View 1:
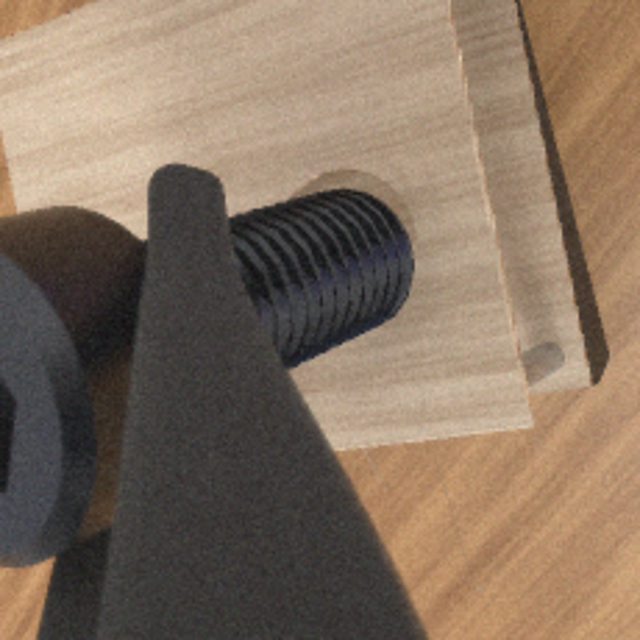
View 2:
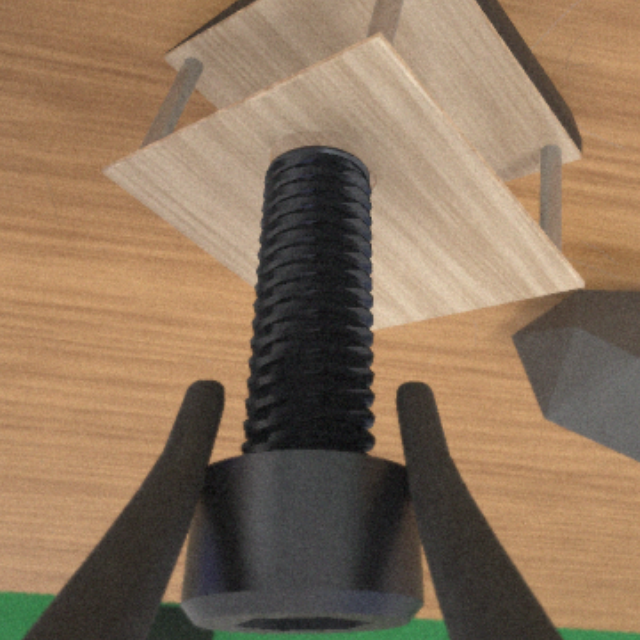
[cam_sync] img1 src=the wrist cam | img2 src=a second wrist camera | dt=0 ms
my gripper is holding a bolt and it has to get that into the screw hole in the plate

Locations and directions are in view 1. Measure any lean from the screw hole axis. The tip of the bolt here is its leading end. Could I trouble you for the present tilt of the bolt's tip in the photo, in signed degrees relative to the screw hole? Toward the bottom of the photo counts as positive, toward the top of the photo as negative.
-8°

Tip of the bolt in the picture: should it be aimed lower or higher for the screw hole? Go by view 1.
lower

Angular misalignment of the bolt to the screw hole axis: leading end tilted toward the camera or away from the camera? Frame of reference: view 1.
toward

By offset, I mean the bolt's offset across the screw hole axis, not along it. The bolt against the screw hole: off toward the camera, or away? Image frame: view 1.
toward the camera
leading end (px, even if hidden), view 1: (350, 258)
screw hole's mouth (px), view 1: (343, 245)
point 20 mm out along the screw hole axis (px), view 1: (281, 251)
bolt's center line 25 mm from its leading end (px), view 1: (245, 298)
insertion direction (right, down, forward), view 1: [0.53, -0.10, 0.84]
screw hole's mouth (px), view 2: (323, 169)
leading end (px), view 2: (318, 176)
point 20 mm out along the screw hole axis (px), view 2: (299, 254)
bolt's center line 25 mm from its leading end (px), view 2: (314, 297)
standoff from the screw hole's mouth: 4.5 mm
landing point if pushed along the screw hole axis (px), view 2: (323, 158)
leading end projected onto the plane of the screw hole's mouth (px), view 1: (362, 257)

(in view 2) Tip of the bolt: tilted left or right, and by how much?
Left by 11°

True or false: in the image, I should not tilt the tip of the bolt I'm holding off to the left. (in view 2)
True
